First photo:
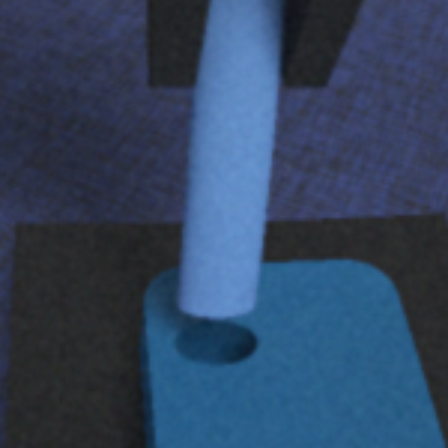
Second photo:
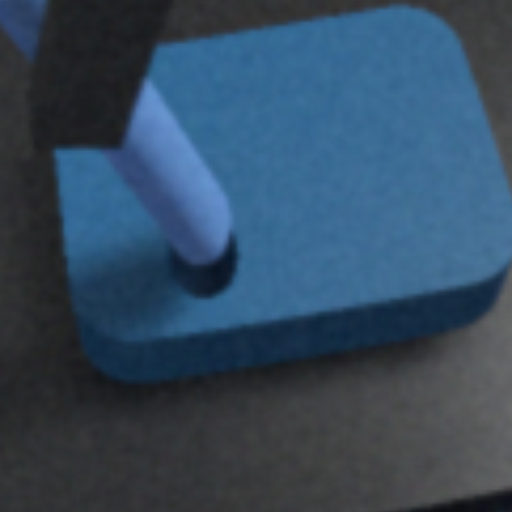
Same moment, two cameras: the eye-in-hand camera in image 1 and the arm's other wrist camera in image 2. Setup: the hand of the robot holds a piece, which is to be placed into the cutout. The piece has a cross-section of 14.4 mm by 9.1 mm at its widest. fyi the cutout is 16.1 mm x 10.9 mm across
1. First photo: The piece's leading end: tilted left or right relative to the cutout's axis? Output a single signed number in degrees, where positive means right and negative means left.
4
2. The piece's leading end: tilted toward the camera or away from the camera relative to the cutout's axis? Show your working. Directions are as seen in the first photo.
If it were straight, the piece would be seen about 40° from end-on
It's seen about 57° from end-on
Its tail end leans 57 - 40 = 17° away from the camera, so its leading end points toward the camera
Final answer: Toward
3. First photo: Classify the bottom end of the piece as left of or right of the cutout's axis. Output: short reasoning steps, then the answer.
Leading end at (215, 308), cutout at (216, 342)
Gap along the axis ≈ 10.6 mm
Pushed straight in, it lands at (209, 342)
Its miss has a component of 7.2 px left
Scale that way ≈ 5.23 px/mm
Offset = 7.2 / 5.23 = 1.4 mm
Final answer: Left
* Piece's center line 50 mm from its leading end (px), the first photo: (238, 45)
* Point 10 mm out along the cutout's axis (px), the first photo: (223, 310)
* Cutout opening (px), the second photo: (201, 251)
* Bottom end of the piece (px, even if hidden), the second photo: (201, 222)
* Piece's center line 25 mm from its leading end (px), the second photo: (138, 135)
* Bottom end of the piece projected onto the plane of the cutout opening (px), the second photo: (202, 259)
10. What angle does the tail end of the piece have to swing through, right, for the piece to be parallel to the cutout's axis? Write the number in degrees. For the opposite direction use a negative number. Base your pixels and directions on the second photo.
18
